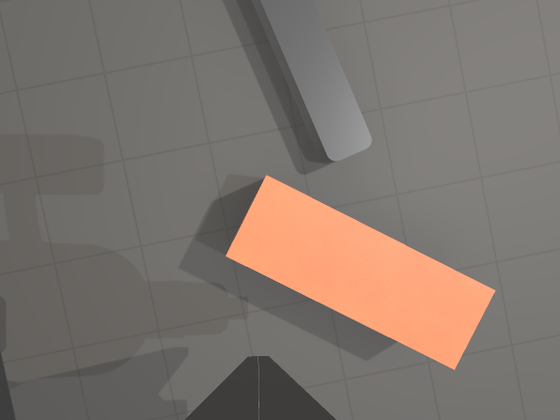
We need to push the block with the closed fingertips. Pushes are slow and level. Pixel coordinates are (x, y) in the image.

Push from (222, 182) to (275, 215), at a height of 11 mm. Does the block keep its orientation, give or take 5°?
Yes
